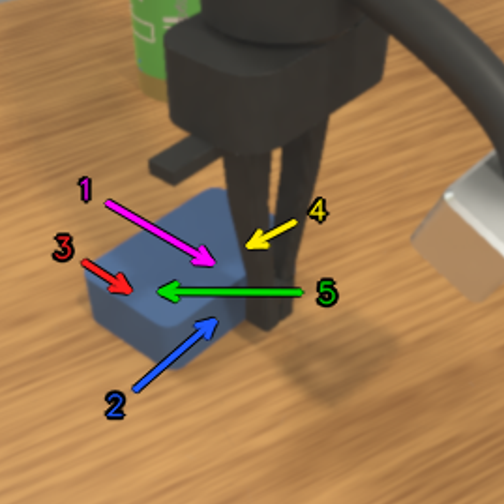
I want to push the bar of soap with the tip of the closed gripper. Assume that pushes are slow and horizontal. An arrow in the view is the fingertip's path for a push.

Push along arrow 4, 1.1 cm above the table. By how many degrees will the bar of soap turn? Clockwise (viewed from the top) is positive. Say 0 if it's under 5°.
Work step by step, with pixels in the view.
The push goes from (294, 222) to (249, 245).
In the view, it goes mostly left.
The center of mass is at (194, 273).
The push's line passes through the center of mass.
Pushing left, through the center of mass, slides it with almost no turn.
Answer: 0
